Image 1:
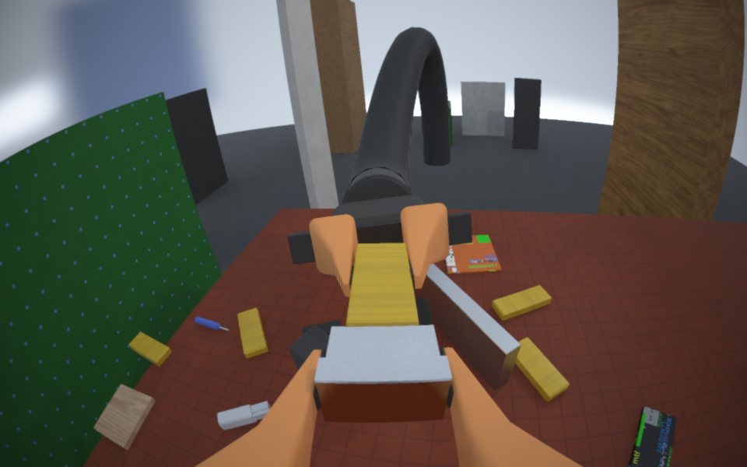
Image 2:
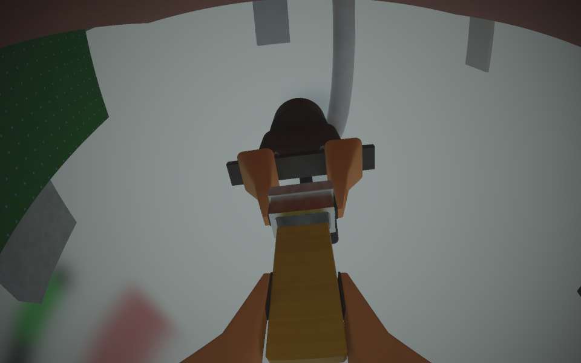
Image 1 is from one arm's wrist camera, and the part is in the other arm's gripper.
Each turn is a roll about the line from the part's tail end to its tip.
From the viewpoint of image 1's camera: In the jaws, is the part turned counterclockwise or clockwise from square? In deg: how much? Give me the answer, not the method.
6 degrees clockwise

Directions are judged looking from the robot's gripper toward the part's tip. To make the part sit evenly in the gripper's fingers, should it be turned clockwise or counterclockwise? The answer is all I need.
clockwise

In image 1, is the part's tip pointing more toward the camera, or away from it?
toward

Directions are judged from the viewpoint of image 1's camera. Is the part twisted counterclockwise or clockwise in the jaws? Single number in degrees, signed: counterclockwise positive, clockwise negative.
-6
